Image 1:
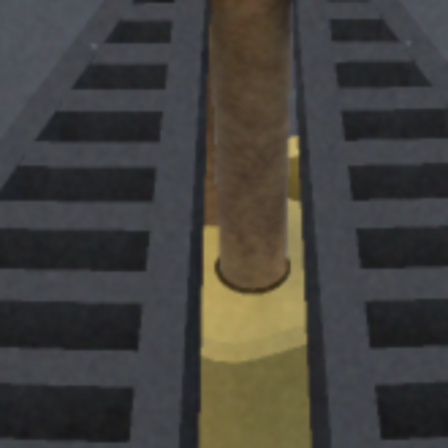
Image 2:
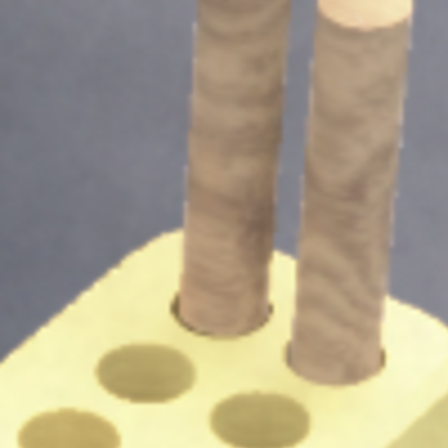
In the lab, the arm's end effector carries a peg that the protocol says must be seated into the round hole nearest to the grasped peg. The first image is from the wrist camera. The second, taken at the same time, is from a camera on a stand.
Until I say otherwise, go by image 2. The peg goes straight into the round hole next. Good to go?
Yes. It's lined up and straight, so slide it straight in.
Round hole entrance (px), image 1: (252, 266)
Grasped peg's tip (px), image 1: (253, 263)
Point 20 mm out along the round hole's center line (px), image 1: (251, 150)
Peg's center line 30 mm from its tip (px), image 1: (251, 79)
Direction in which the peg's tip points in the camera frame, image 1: [0.00, 0.85, 0.53]
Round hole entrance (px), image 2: (221, 308)
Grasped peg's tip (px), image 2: (223, 309)
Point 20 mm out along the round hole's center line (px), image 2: (233, 132)
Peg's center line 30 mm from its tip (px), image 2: (241, 43)
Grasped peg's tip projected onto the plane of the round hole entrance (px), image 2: (223, 310)
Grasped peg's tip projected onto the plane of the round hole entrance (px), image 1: (253, 264)
